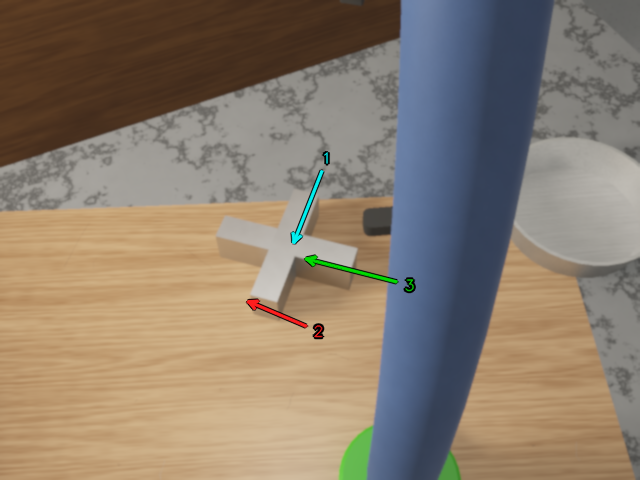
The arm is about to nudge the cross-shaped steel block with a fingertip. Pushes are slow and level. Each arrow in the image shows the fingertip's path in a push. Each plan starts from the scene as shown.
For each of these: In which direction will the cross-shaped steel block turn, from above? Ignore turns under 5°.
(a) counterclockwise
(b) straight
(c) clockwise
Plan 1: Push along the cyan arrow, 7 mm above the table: b
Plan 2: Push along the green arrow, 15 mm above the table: b
